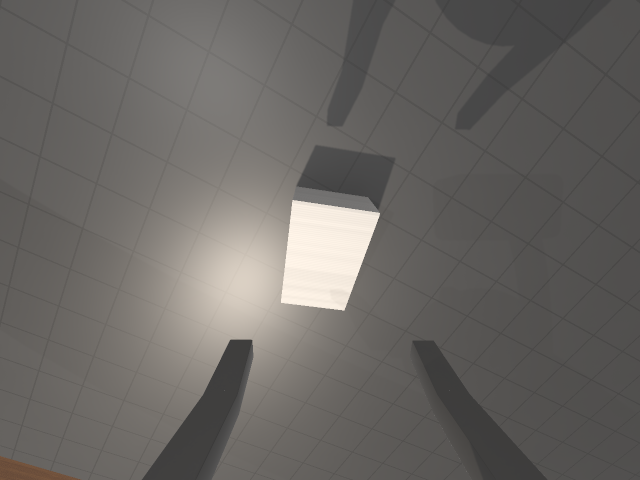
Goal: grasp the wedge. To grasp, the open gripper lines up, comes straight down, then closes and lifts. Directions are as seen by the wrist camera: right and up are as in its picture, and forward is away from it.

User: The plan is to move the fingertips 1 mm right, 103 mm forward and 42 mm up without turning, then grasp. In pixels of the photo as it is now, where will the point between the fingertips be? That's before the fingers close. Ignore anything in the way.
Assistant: (328, 244)

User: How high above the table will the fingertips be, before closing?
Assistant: 20 mm

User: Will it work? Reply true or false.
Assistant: true

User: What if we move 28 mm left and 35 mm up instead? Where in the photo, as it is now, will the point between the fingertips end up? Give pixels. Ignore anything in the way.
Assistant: (265, 265)

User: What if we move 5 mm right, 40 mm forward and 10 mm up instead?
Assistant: (338, 304)

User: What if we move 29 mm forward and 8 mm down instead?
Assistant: (330, 345)

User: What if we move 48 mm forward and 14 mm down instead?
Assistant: (329, 343)
